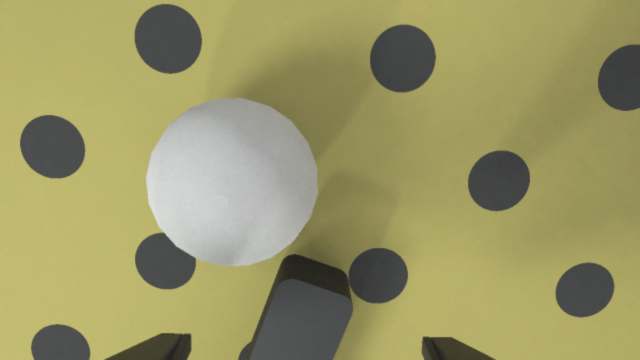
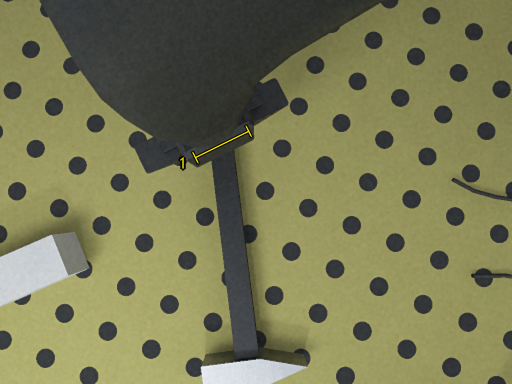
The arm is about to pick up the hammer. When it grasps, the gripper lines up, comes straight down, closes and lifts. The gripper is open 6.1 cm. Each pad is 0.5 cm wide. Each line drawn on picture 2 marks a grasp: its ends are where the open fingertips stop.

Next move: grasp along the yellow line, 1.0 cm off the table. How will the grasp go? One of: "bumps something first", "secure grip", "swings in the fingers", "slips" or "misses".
swings in the fingers
